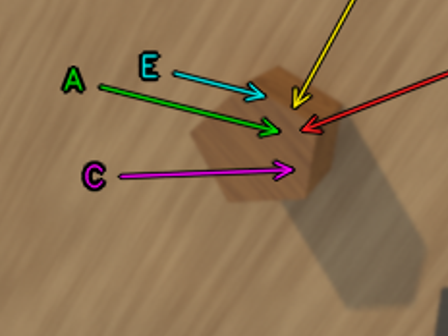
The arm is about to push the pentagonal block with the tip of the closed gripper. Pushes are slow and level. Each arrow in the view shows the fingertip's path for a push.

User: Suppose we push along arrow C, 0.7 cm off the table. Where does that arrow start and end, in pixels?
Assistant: From [120, 176] to [290, 169]

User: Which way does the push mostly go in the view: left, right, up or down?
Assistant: right

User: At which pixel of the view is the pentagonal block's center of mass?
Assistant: [273, 136]

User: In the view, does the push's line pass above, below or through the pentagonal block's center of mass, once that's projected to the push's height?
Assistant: Below it

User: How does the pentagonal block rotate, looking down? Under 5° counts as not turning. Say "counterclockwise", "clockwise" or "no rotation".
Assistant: counterclockwise
